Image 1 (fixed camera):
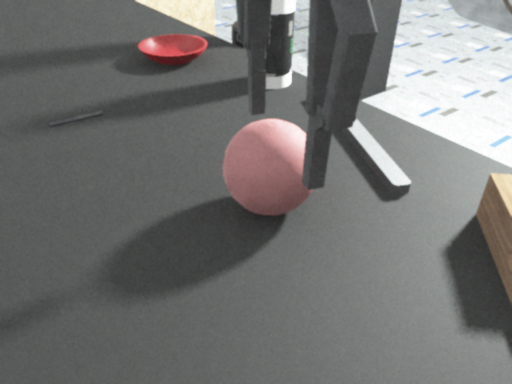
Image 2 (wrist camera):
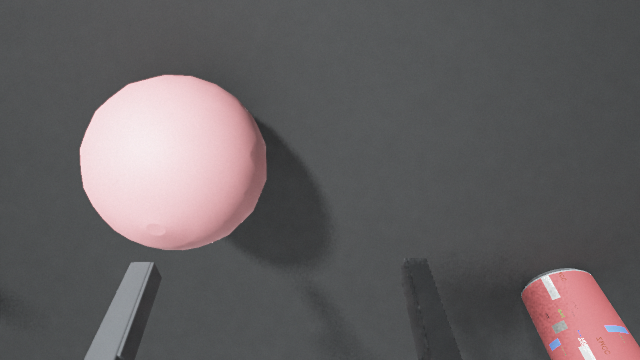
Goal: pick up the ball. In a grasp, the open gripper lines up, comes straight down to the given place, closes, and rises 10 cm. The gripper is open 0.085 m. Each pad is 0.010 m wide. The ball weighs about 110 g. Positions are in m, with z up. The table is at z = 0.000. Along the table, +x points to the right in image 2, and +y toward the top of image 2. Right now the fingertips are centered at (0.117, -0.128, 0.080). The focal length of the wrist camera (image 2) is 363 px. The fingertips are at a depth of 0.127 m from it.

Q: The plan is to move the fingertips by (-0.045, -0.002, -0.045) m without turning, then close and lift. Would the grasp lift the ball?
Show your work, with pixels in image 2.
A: Open fingertips: (87, 188) and (280, 186)
Their height above the table: 0.035 m
Way in: clear.
The fingers overlap it by 0.034 m from their tips.
Width at the pads: 0.067 m
Once gripped, the pads press on it about 20° from head-on.
Weight: about 110 g
Center of mass: (181, 163), 0.013 m horizontally from the middle of where it's gripped
The pads can hold that.
Answer: Yes
